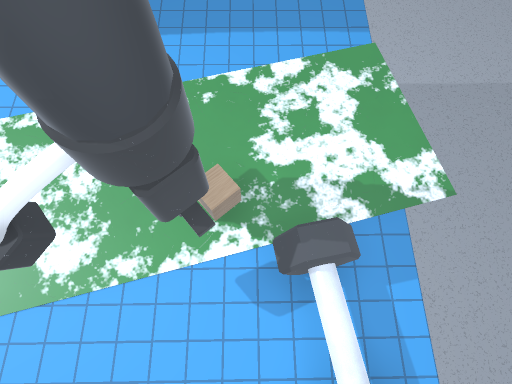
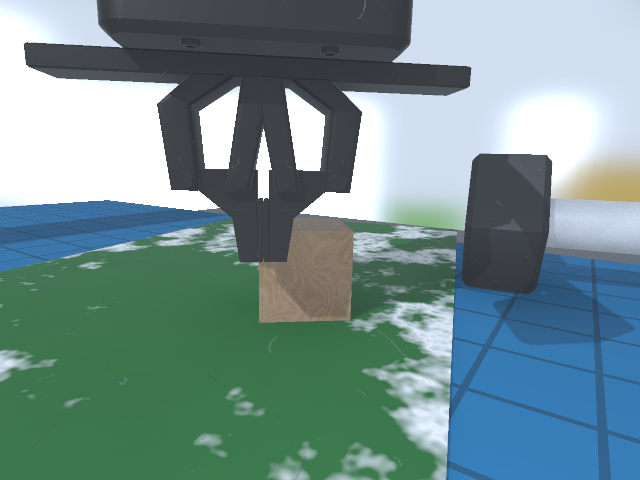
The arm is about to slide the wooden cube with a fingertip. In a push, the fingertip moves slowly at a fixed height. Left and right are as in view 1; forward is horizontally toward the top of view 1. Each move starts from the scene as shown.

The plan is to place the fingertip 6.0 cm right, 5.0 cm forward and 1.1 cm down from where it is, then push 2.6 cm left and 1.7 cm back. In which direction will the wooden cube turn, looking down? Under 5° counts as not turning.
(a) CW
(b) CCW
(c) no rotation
b

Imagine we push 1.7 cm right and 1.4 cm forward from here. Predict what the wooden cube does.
It slides, and turns clockwise by about 10° (seen from above).

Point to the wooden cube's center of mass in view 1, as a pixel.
[216, 192]

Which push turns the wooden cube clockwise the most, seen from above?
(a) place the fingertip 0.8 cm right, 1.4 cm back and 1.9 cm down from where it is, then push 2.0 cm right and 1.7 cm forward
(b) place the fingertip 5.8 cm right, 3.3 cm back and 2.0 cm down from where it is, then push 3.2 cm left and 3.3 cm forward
(b)

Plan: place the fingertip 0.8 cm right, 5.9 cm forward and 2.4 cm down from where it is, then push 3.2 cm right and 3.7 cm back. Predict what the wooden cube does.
It slides, and turns clockwise by about 30° (seen from above).

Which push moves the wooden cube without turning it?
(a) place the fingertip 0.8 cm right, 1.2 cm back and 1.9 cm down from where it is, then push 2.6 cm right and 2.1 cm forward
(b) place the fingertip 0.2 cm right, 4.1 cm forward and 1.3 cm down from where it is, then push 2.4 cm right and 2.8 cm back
(a)

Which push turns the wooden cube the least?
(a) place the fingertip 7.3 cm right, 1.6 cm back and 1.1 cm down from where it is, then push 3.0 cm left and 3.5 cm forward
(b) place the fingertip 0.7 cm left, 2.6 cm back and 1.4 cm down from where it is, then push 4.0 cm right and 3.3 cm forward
(b)

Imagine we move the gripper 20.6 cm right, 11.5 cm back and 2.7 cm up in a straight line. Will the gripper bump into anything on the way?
Yes
